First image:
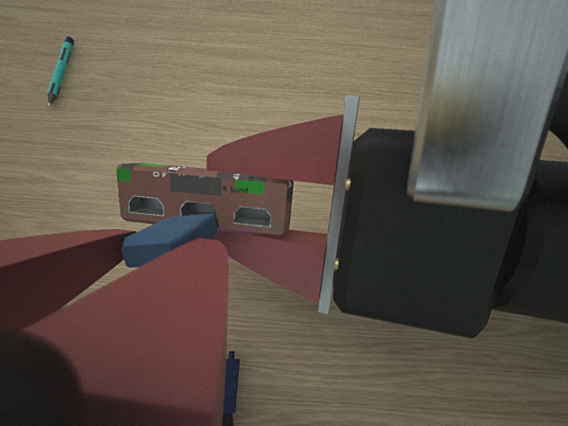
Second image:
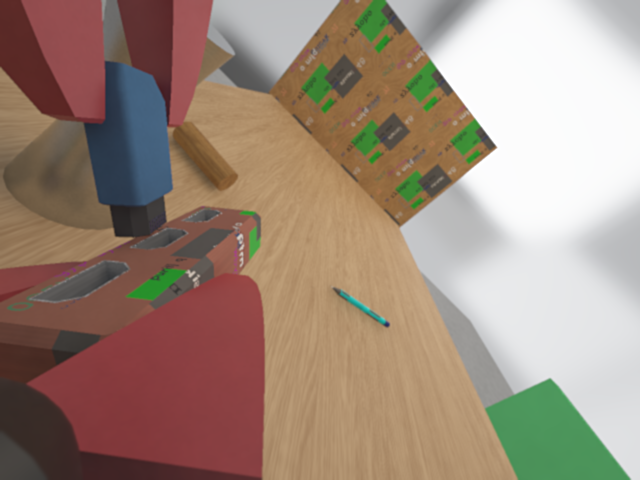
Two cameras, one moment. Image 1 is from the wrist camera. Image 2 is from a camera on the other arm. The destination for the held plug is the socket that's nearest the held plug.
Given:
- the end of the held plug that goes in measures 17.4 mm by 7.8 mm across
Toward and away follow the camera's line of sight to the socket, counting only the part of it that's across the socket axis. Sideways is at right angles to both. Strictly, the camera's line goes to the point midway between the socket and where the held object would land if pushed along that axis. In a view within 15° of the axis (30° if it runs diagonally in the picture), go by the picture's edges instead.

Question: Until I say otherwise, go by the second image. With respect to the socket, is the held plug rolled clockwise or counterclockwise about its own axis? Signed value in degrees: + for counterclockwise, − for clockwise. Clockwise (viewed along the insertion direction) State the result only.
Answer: 11
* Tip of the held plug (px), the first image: (200, 220)
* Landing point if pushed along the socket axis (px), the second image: (146, 240)
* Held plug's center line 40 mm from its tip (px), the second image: (124, 76)
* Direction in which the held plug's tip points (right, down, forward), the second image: [-0.09, 0.93, 0.35]
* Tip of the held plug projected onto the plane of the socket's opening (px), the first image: (203, 218)
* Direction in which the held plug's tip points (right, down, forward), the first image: [0.09, -0.24, 0.97]
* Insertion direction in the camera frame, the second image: [-0.09, 0.93, 0.35]
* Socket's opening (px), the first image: (198, 211)
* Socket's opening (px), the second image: (164, 238)
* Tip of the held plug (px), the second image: (145, 227)
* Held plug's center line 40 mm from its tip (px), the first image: (150, 253)
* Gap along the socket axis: 3.9 mm
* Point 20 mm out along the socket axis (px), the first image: (178, 222)
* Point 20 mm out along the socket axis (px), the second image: (156, 173)

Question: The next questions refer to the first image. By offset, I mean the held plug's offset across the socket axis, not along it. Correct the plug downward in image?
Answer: No

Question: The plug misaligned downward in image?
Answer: Yes
